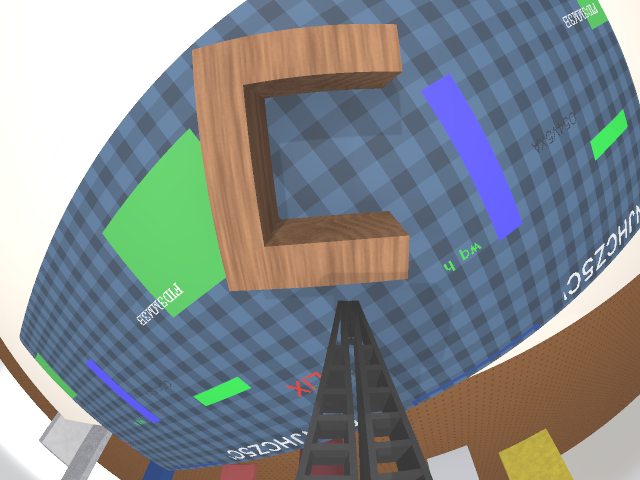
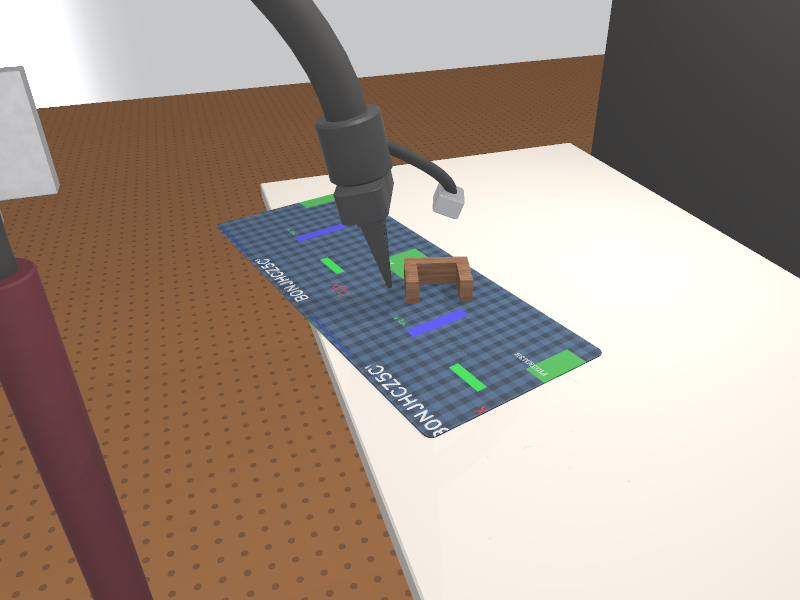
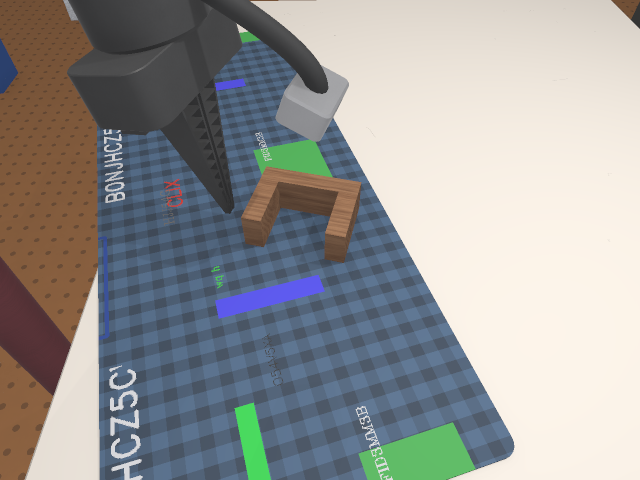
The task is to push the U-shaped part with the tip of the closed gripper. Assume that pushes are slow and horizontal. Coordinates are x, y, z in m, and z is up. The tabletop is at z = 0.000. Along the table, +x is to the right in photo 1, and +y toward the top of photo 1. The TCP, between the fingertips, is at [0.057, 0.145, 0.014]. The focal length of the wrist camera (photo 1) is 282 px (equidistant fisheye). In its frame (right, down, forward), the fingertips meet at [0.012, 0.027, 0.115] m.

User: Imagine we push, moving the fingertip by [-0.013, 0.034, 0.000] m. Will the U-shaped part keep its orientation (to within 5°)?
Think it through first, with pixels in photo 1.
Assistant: The push goes from [347, 304] to [315, 225].
In photo 1, it goes mostly up.
The center of mass is at [287, 160].
The push's line passes through the center of mass.
Pushing up, through the center of mass, slides it with almost no turn.
Answer: Yes.
